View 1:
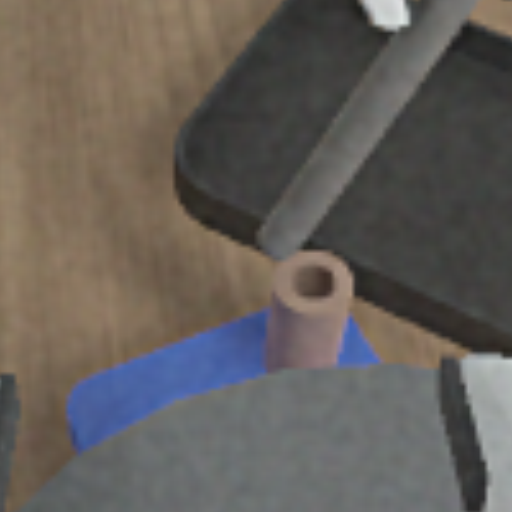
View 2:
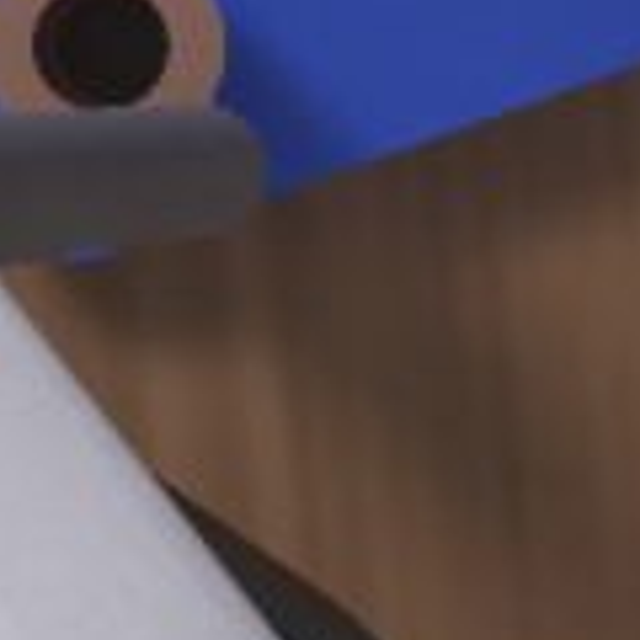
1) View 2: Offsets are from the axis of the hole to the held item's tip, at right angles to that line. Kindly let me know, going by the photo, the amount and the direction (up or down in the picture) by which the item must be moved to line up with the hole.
Up, 9 mm
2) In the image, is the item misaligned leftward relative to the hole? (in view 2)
No
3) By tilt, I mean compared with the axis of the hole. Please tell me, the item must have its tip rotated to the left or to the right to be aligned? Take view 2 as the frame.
To the left.
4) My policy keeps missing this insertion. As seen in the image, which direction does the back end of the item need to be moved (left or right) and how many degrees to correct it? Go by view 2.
Right, 21 degrees
